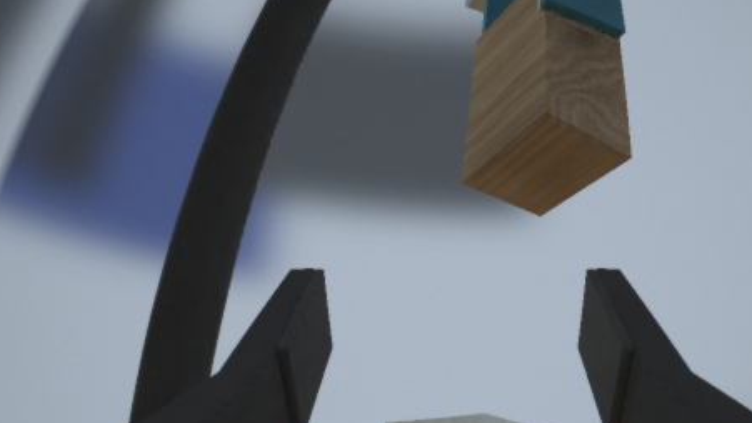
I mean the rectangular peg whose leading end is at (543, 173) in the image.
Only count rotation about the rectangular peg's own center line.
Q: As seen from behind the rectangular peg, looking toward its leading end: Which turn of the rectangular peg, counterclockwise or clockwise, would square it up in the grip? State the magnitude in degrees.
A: clockwise, 10°
